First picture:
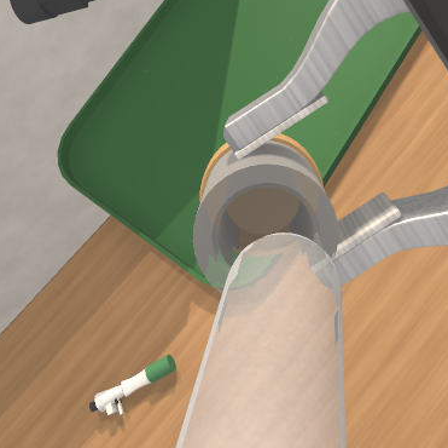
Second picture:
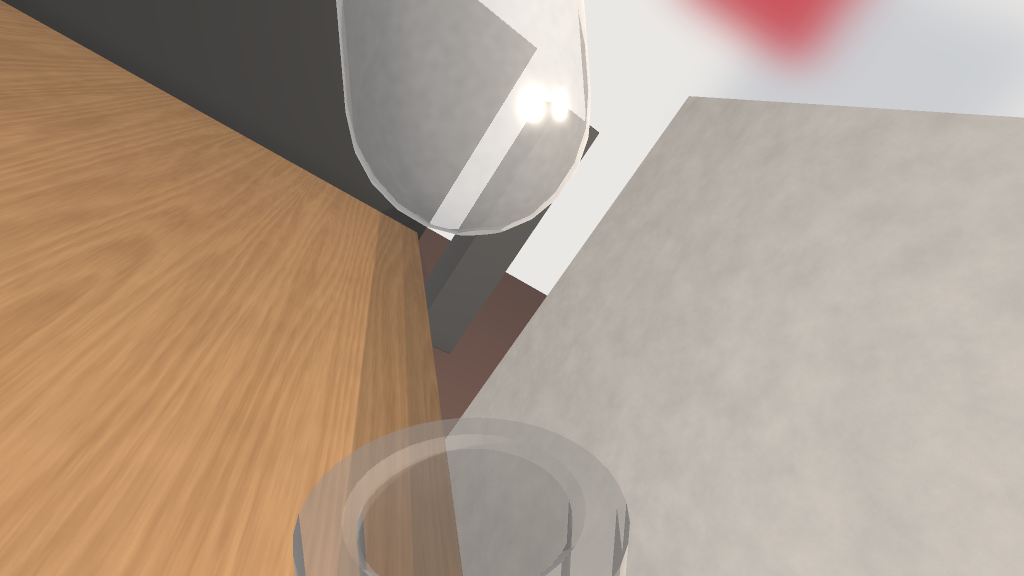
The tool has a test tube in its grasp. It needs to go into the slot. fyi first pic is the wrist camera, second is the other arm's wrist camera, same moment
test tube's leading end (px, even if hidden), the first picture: (287, 261)
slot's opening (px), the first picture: (266, 236)
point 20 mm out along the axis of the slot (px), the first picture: (269, 270)
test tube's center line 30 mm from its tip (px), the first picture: (269, 397)
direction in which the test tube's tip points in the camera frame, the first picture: [0.04, -0.27, 0.96]
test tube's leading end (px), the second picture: (480, 232)
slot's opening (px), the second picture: (466, 498)
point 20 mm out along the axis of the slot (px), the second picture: (463, 301)
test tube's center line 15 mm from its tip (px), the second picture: (464, 31)
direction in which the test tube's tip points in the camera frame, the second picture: [0.08, 1.00, 0.02]
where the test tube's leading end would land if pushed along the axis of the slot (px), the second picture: (481, 531)
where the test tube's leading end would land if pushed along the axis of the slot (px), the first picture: (279, 217)
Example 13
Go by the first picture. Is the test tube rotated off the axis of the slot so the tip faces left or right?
right
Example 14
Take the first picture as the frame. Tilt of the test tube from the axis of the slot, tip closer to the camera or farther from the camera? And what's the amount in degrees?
closer, 10.4°
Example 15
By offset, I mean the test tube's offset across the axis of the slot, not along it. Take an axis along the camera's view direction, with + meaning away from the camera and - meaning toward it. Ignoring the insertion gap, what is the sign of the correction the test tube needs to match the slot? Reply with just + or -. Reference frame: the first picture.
+
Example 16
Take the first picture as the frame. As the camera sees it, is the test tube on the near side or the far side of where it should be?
the near side
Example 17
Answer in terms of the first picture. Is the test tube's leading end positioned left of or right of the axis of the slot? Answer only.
right
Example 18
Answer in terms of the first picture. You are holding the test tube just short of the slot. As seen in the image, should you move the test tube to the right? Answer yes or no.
No
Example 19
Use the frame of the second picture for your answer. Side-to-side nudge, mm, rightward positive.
-1.4 mm
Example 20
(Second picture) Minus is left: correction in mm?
-1.4 mm
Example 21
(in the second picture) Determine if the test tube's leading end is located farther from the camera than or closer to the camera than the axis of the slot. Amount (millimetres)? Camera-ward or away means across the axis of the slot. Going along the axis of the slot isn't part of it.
closer, 4.6 mm
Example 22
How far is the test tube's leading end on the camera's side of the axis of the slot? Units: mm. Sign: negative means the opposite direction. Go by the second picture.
+4.6
